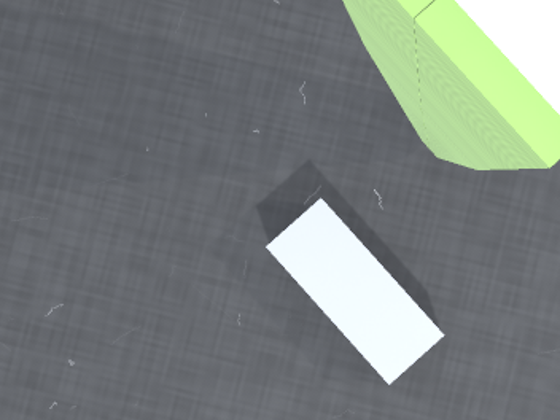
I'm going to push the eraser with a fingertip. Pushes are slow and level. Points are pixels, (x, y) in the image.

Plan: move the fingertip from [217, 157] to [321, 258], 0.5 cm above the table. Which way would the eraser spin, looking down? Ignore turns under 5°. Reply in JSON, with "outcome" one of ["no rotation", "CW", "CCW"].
{"outcome": "no rotation"}
